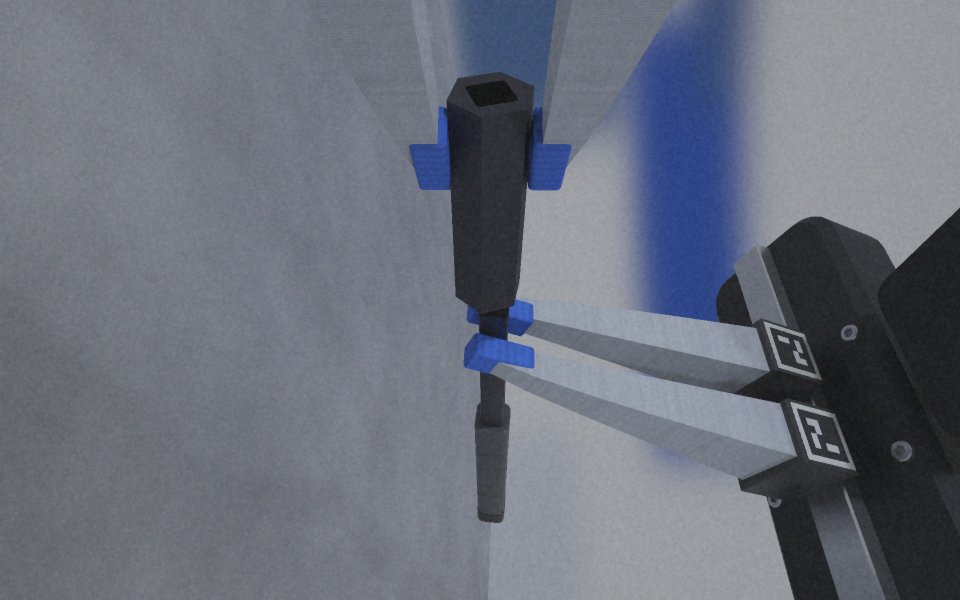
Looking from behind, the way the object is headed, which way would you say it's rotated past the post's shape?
Counterclockwise.
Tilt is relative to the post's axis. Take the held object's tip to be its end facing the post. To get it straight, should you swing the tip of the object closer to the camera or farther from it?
farther
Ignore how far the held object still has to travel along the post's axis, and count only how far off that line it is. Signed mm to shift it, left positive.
-1.4 mm
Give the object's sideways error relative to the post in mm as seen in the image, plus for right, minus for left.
-1.4 mm
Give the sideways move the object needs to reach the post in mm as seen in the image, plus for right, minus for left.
+1.4 mm
